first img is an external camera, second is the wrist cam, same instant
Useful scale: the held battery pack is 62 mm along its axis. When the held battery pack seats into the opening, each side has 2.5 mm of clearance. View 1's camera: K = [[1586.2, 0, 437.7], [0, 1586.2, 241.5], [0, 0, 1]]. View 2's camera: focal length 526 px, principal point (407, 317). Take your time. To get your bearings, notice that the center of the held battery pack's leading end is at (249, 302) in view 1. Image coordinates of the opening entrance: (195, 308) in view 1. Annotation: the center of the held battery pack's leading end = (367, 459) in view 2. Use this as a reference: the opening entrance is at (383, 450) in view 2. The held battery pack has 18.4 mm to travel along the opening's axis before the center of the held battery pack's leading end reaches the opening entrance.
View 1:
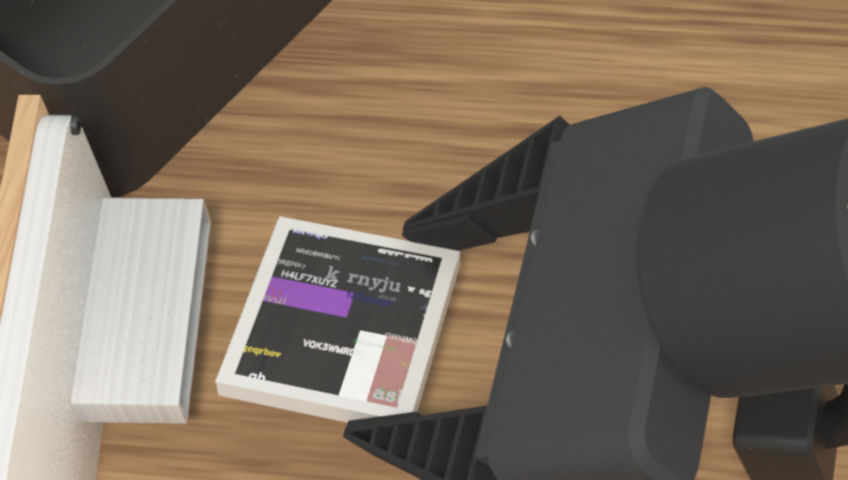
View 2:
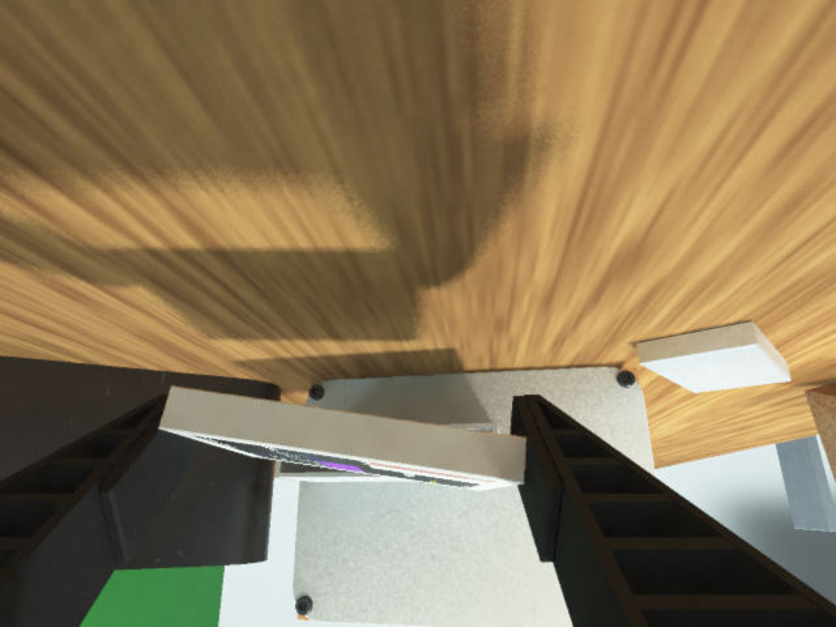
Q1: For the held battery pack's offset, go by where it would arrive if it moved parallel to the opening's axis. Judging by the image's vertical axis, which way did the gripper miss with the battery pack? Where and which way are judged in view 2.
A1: Down
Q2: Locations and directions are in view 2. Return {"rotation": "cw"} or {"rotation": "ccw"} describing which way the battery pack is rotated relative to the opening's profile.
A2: {"rotation": "cw"}
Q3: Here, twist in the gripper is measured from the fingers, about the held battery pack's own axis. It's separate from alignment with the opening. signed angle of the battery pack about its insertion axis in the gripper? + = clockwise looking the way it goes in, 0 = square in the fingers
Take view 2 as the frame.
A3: +8°
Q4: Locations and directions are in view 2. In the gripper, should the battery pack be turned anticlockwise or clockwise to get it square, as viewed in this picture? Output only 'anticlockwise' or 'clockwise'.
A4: anticlockwise
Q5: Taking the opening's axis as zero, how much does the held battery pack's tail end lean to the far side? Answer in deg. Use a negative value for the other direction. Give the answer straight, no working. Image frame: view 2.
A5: -11
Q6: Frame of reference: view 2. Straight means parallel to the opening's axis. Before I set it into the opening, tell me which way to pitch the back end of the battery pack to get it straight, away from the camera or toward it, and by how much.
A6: Away from the camera by 11°
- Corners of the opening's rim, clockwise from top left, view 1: (203, 204), (209, 223), (186, 418), (179, 402)
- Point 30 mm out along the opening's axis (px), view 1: (286, 310)
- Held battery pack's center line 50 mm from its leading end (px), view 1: (398, 332)
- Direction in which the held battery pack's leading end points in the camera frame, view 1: [-0.97, -0.19, 0.15]
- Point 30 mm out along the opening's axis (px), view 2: (357, 440)
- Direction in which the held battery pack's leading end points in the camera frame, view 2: [0.00, 0.33, 0.94]
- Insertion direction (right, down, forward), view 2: [0.20, 0.33, 0.92]
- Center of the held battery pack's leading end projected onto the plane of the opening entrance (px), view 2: (382, 463)
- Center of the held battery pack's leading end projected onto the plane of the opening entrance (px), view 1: (193, 302)
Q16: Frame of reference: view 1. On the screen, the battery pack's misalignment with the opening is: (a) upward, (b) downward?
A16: (a) upward
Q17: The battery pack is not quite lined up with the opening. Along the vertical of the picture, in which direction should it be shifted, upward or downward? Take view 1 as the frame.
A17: Downward
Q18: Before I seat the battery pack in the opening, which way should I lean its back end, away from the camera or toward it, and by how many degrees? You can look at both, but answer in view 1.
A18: Away from the camera, by 6 degrees.
